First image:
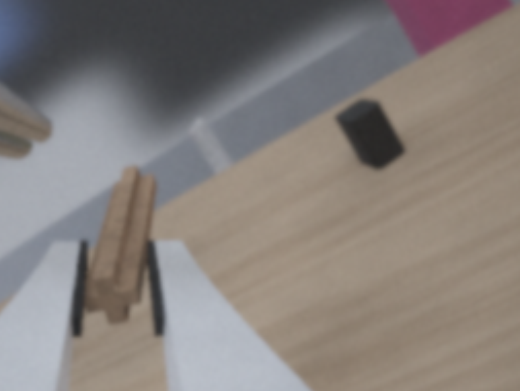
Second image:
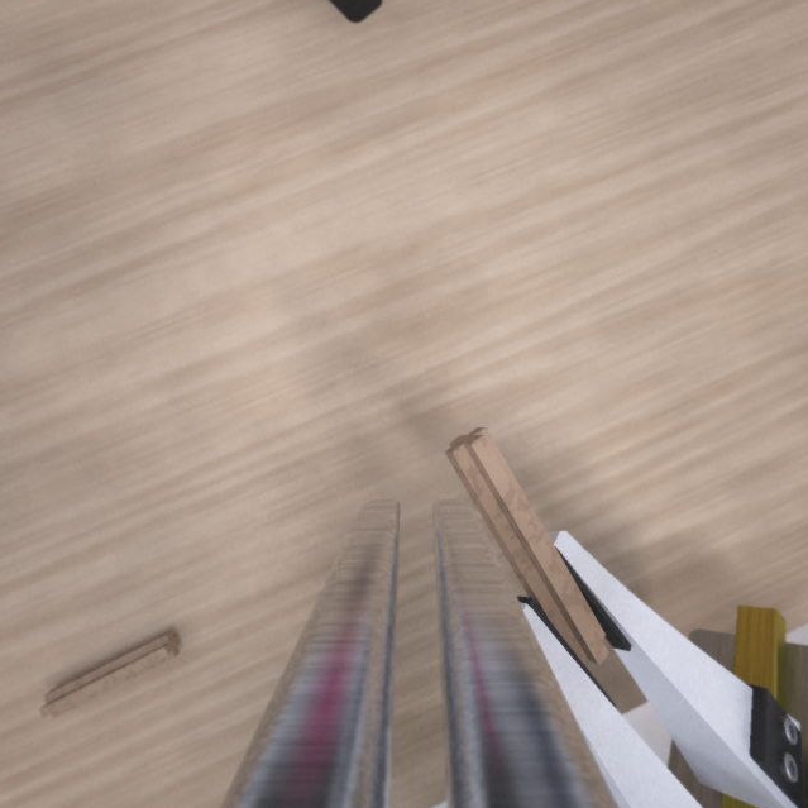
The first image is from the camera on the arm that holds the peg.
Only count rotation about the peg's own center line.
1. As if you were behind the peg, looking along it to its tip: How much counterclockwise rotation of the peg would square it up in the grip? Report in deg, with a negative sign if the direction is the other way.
-16
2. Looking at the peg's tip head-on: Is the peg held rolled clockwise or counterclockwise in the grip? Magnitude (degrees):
16° clockwise
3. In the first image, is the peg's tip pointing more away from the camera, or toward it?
away
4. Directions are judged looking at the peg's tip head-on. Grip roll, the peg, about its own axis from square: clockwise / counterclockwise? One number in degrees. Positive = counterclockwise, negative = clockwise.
-16
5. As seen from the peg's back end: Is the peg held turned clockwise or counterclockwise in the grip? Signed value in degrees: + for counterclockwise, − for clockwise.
16
